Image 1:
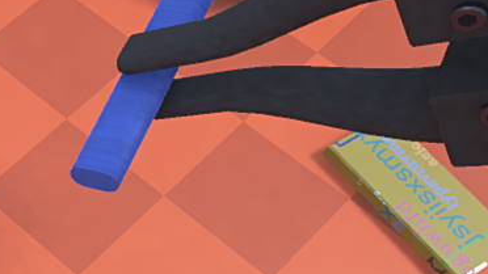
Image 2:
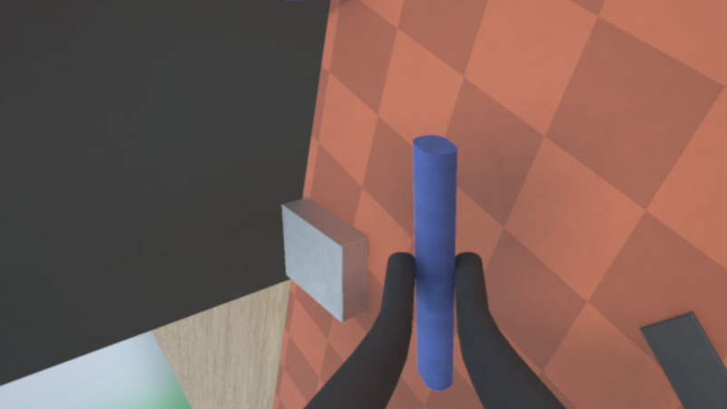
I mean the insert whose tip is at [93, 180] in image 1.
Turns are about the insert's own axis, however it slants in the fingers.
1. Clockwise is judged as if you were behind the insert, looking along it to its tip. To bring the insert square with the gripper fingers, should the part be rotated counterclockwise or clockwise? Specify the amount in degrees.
24° clockwise
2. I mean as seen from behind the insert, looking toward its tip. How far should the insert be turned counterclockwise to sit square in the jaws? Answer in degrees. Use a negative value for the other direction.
-24
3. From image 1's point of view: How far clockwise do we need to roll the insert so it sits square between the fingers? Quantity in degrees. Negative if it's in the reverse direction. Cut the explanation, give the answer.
-24
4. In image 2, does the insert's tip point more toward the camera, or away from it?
Away
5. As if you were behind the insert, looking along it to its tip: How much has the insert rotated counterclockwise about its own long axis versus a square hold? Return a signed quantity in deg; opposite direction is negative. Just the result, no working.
+24
